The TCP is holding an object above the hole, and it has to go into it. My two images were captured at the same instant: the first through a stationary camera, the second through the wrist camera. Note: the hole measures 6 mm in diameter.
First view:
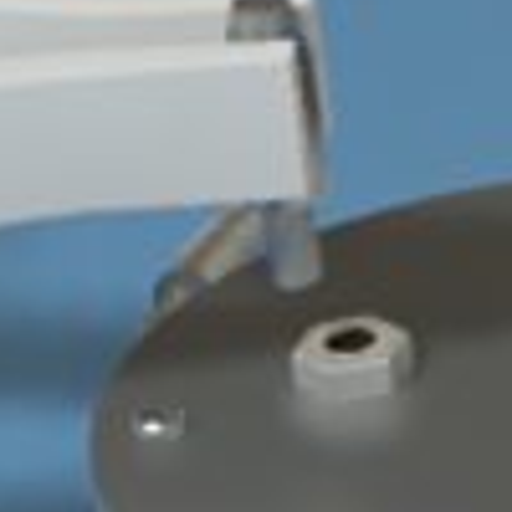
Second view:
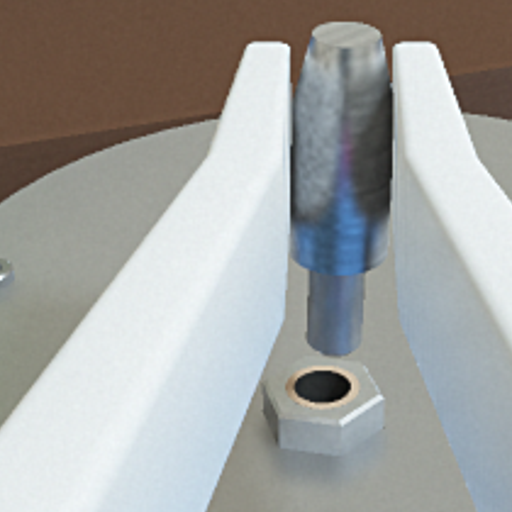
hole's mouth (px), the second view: (322, 386)
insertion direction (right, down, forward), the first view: [0.07, 0.89, 0.45]
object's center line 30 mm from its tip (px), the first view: (263, 30)
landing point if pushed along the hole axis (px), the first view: (306, 347)
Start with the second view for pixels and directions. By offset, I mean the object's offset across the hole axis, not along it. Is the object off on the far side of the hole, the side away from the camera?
No
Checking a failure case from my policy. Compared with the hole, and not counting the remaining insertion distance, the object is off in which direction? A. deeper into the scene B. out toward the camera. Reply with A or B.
B
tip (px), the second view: (333, 346)
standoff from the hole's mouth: 0.80 cm
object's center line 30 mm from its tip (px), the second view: (345, 68)
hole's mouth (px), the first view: (350, 341)
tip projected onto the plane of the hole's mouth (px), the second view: (333, 413)
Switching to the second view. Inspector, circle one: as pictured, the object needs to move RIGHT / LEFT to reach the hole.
Left
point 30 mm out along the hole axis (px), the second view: (321, 125)
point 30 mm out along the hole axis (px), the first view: (319, 88)
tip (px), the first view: (297, 281)
